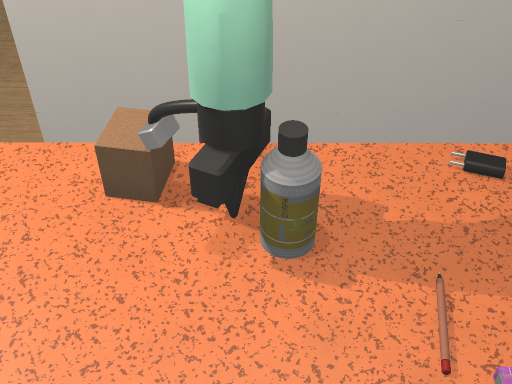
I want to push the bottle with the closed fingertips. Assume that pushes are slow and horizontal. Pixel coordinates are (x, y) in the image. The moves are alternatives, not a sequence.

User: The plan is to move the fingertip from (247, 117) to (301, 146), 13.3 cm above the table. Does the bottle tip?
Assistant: Yes

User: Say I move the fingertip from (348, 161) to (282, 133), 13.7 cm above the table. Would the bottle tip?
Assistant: Yes
